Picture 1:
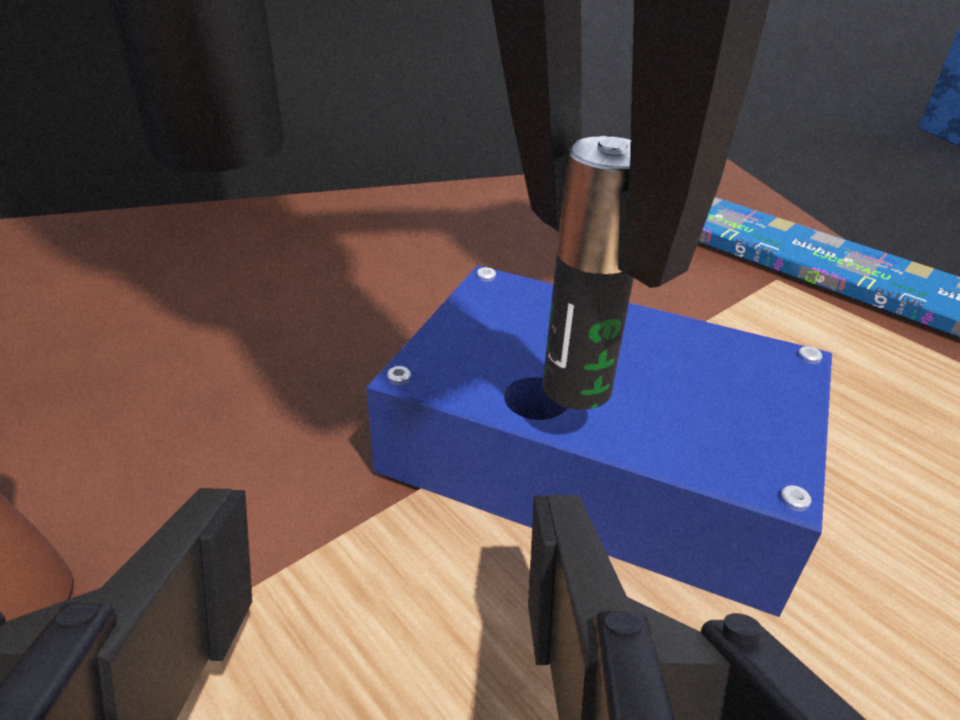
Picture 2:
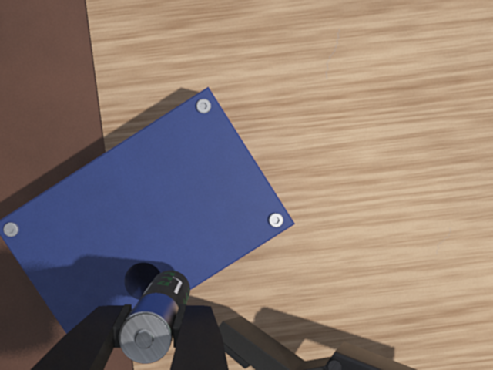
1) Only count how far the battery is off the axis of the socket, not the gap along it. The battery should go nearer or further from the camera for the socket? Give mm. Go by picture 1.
Further, 9 mm.
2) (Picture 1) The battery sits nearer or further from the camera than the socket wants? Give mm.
Nearer, 9 mm.
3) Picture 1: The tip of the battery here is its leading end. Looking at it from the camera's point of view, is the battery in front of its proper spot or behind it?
front
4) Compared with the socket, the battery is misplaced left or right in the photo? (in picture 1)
Right
